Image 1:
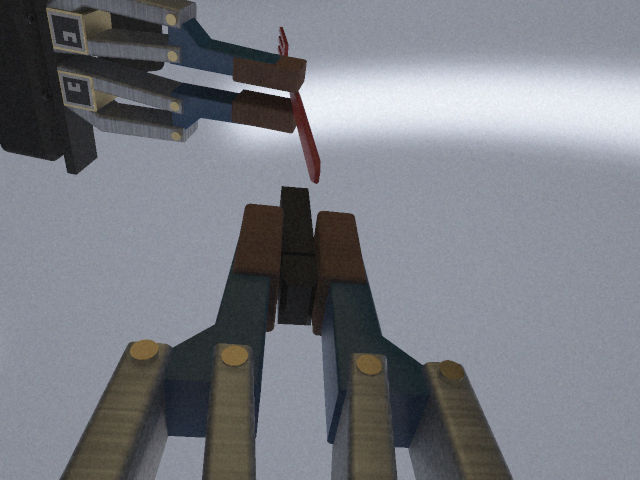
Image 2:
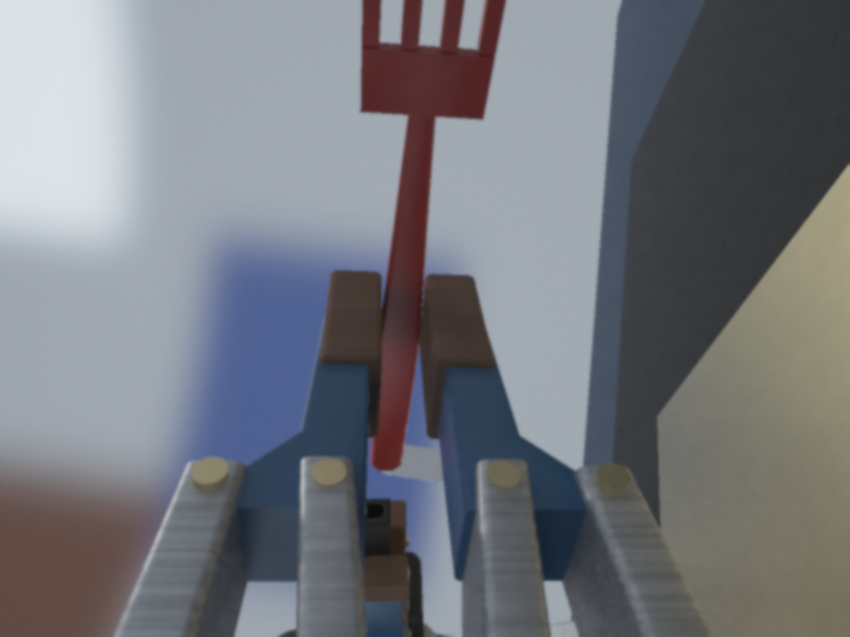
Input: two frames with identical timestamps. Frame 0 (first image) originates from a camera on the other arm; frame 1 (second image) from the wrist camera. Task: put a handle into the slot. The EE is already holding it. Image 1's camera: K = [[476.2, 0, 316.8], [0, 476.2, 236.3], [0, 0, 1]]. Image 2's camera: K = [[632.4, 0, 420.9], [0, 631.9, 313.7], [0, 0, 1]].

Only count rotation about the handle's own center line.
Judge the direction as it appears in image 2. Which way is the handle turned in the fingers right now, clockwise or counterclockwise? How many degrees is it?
0 degrees
